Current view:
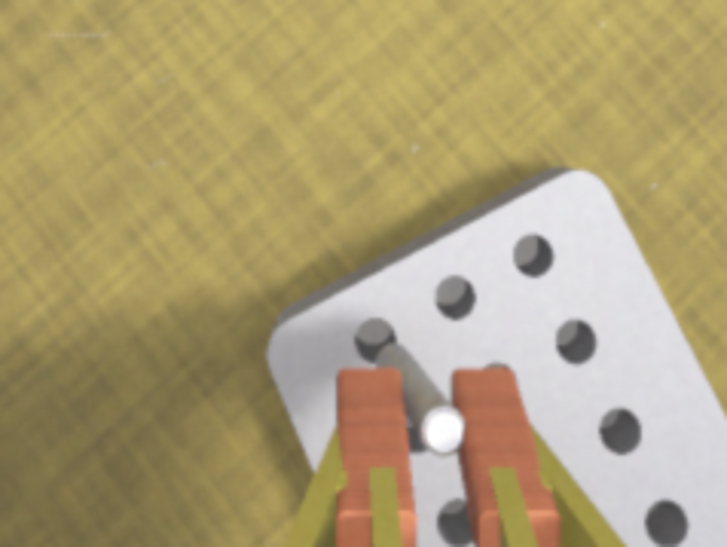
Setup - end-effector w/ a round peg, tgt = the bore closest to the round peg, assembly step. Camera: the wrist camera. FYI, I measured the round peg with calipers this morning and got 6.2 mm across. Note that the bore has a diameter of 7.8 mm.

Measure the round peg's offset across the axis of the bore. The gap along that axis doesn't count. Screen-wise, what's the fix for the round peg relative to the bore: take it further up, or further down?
Take it further up on the screen.
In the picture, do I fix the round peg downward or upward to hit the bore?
Fix it upward in the picture.
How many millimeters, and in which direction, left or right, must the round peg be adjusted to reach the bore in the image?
2.6 mm, left
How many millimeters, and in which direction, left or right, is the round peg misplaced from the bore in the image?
2.6 mm, right
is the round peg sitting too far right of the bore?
yes
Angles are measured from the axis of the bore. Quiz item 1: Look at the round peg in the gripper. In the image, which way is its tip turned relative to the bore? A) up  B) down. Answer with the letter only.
A
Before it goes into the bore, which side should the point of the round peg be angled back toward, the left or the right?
It should be angled back toward the right.
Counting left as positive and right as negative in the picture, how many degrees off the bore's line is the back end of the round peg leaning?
-7°
